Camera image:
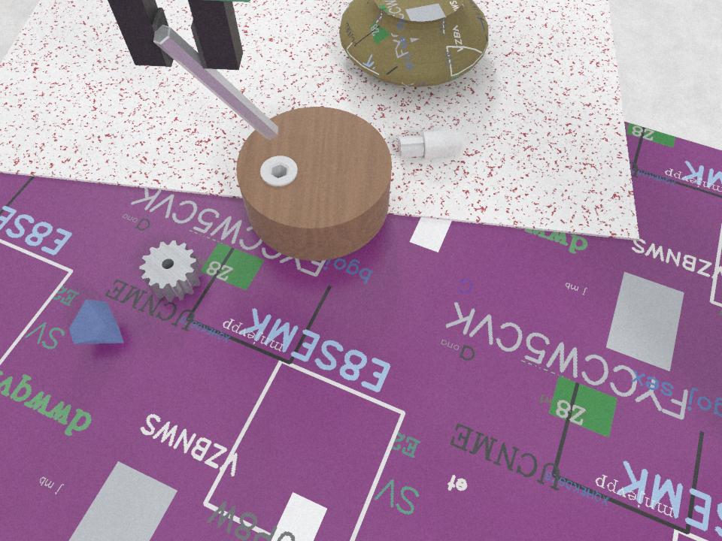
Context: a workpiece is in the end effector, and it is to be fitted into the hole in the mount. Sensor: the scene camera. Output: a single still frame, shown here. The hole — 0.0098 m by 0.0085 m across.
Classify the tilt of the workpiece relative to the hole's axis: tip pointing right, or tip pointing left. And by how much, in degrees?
25 degrees right

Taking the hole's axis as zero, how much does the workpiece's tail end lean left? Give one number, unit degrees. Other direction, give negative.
25

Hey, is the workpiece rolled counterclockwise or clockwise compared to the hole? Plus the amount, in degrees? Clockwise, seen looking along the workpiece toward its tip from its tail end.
1 degree clockwise

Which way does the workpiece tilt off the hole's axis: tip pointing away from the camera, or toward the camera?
away

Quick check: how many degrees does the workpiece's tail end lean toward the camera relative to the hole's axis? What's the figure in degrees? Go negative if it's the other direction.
8
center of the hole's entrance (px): [278, 170]
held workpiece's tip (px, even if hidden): [272, 132]
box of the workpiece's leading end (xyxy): [266, 126, 277, 139]
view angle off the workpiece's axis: 42 degrees
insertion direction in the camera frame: [0.00, 0.49, 0.87]
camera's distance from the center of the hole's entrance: 33.1 cm
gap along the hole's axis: 29.7 mm
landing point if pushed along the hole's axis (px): [278, 169]
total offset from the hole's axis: 0.3 mm
